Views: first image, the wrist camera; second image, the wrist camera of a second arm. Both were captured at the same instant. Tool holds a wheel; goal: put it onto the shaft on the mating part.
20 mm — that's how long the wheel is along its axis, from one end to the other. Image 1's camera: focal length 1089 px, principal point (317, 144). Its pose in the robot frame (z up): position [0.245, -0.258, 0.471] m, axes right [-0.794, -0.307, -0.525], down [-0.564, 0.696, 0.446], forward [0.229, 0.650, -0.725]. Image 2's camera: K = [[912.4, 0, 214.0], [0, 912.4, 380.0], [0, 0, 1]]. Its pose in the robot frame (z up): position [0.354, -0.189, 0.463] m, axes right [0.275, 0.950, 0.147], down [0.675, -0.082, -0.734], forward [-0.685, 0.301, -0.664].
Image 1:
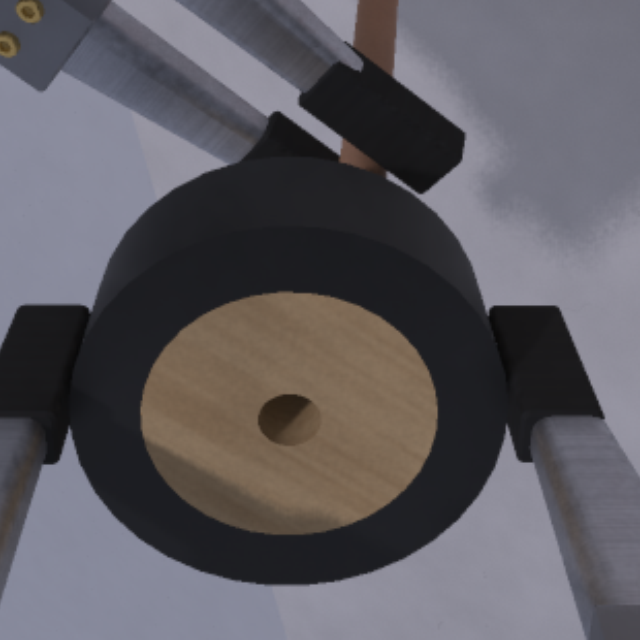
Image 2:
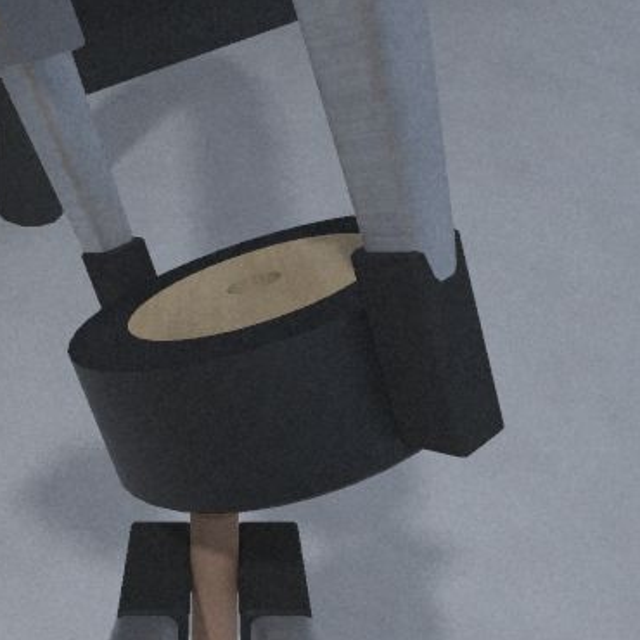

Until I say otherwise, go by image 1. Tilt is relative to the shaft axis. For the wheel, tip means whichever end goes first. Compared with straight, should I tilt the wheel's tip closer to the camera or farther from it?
Closer to the camera.

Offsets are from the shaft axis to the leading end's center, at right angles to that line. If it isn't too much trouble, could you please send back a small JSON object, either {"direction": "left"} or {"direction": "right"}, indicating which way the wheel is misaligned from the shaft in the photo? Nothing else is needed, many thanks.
{"direction": "left"}

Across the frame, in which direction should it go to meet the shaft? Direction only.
right

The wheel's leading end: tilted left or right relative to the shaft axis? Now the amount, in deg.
5° left

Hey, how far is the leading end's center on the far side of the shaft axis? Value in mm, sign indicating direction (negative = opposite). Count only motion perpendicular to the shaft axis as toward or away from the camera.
9
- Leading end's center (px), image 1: (289, 329)
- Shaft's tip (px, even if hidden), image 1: (359, 210)
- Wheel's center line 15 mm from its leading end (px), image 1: (289, 394)
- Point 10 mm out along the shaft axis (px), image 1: (354, 260)
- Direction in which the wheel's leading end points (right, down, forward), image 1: [-0.02, -0.40, 0.92]
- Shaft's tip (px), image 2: (214, 510)
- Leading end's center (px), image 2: (295, 411)
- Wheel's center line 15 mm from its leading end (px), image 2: (265, 318)
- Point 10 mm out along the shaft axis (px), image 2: (214, 448)
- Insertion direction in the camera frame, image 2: [0.00, 0.96, 0.27]
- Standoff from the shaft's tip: 17 mm
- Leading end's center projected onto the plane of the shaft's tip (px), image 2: (292, 515)
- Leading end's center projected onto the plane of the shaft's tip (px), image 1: (301, 245)

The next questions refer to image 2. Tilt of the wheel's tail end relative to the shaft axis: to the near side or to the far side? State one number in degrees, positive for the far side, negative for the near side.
-6
